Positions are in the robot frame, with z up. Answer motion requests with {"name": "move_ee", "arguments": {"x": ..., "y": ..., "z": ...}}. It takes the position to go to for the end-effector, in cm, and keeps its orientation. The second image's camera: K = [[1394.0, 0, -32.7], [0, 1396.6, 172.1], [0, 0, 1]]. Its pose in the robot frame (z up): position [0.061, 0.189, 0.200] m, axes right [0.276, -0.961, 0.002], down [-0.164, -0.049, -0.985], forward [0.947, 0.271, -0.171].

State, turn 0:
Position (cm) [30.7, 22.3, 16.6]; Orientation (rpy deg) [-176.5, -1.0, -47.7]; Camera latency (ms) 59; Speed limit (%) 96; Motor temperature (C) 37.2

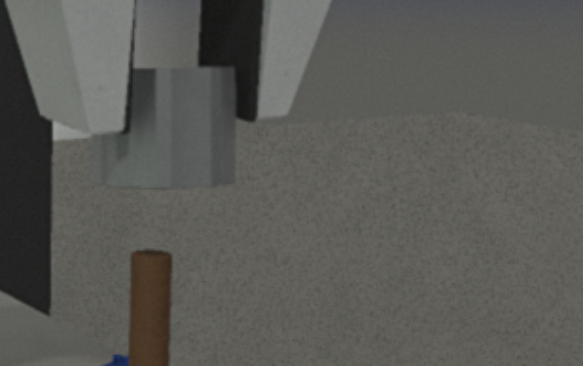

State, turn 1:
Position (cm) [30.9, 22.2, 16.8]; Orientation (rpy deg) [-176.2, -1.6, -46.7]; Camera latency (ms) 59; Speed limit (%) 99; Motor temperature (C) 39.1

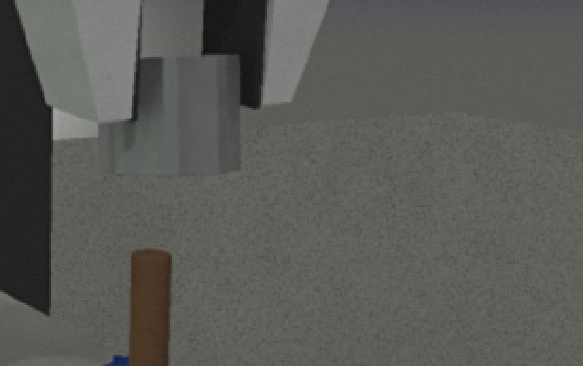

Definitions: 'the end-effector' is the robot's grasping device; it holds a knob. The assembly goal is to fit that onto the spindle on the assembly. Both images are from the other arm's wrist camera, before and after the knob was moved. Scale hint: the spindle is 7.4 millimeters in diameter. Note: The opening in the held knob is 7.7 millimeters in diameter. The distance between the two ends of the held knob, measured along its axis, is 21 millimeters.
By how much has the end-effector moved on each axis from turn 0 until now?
[0.2, -0.1, 0.2]
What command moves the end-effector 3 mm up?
{"name": "move_ee", "arguments": {"x": 30.9, "y": 22.2, "z": 17.1}}
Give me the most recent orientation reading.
[-176.2, -1.6, -46.7]
